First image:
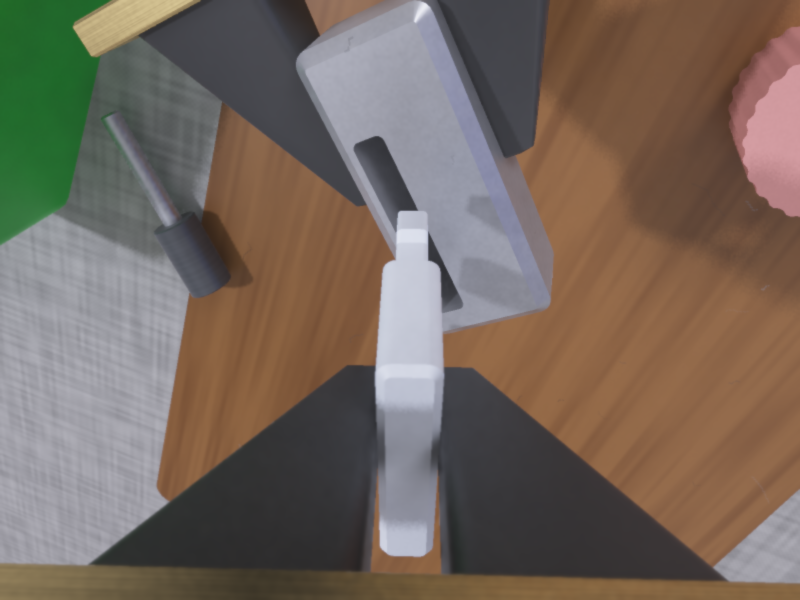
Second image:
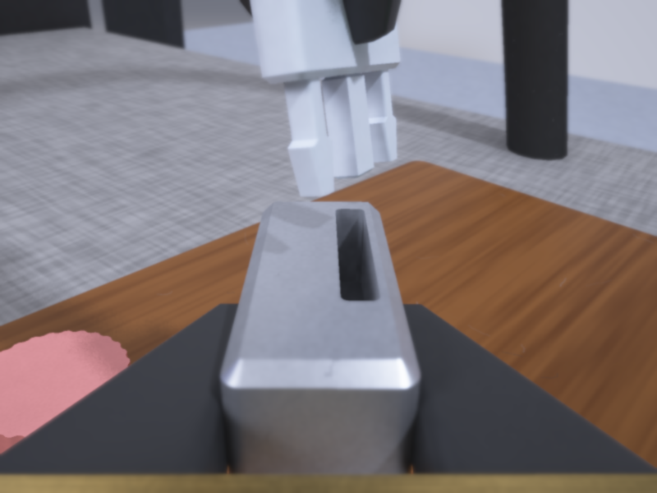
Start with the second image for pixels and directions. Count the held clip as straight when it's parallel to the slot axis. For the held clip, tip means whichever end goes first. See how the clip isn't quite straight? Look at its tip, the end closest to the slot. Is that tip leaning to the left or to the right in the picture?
Right

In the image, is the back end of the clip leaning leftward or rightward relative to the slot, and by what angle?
Leftward, 8°

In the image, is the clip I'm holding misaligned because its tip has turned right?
Yes

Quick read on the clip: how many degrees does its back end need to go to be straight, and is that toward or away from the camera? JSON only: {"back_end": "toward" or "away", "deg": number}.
{"back_end": "toward", "deg": 8}

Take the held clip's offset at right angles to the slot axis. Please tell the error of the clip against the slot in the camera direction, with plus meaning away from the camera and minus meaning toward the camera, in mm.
+5.3 mm

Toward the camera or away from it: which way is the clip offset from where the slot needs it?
Away
